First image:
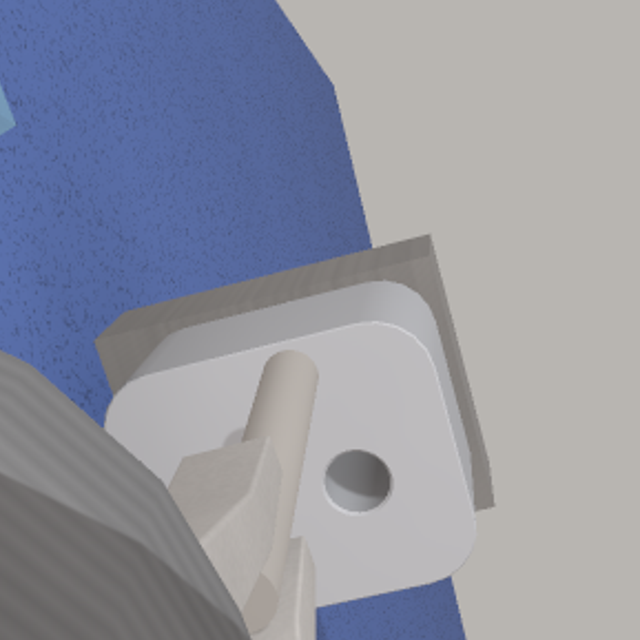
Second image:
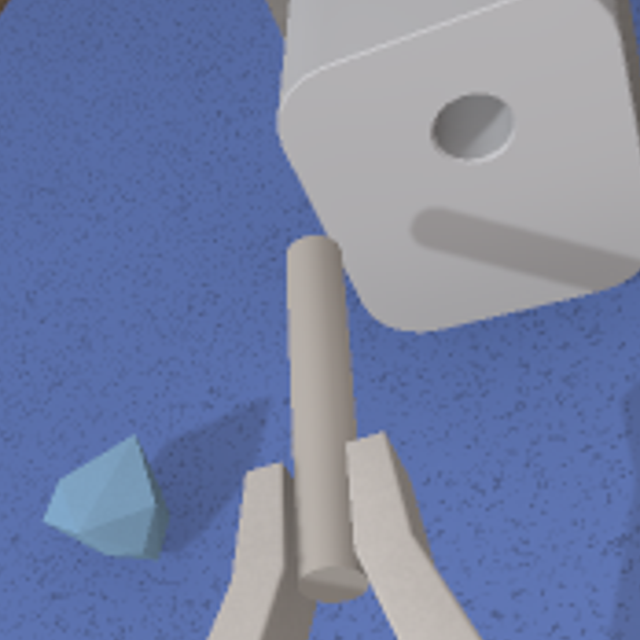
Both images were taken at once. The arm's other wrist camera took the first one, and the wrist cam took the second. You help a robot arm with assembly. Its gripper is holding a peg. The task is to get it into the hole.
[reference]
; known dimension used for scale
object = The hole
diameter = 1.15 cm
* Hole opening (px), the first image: (357, 483)
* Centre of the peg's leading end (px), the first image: (290, 375)
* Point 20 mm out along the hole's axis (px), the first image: (348, 535)
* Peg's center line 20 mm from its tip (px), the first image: (276, 433)
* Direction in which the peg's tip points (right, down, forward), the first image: [0.02, -0.37, 0.93]
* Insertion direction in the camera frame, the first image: [0.05, -0.28, 0.96]
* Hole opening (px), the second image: (473, 130)
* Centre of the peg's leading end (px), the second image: (314, 257)
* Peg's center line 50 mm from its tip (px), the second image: (330, 525)
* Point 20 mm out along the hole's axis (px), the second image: (478, 223)
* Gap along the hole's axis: 14.5 mm
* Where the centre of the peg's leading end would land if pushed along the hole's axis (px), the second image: (318, 193)
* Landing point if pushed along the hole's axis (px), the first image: (301, 348)
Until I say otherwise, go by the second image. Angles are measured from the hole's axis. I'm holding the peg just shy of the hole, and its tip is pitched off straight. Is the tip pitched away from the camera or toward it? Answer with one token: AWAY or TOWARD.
AWAY
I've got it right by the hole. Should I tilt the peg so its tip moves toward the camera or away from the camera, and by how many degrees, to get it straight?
Tip toward the camera, 2°
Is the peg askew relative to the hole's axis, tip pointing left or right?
Left
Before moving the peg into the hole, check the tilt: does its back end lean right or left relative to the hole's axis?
Right
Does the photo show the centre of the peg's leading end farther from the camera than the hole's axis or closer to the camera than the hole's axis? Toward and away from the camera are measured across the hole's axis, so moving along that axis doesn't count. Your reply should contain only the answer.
Farther
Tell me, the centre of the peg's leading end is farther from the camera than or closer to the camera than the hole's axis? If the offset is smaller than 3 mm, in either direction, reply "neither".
Farther
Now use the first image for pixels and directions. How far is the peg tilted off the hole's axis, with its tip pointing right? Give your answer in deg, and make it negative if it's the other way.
-3
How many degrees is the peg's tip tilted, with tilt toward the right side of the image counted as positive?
-3°
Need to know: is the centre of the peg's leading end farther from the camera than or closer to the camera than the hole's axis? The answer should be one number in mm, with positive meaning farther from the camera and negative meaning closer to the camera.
-21.2
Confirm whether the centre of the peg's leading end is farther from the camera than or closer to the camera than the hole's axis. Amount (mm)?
Closer, 21.2 mm
